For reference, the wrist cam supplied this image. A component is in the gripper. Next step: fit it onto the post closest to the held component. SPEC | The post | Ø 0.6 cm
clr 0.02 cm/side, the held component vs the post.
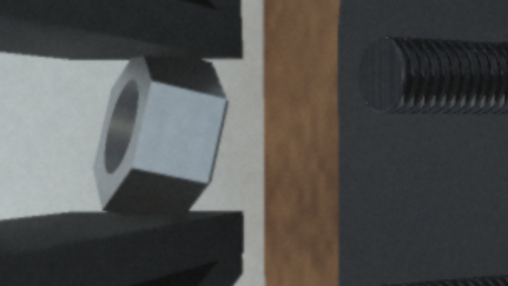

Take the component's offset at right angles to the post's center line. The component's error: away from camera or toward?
Toward the camera.
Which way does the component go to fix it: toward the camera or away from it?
Away from the camera, 2.0 mm.
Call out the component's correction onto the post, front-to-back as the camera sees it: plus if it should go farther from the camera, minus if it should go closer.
+2.0 mm
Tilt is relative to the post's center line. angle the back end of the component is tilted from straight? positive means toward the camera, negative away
-13°
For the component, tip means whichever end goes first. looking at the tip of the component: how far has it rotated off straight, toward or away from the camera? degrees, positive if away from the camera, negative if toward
-13°
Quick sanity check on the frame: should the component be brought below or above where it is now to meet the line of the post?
Above
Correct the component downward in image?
No
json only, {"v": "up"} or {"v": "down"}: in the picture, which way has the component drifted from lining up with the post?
{"v": "down"}
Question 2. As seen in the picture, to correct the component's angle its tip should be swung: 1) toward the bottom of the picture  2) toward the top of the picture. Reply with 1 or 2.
2
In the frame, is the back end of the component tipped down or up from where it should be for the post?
up
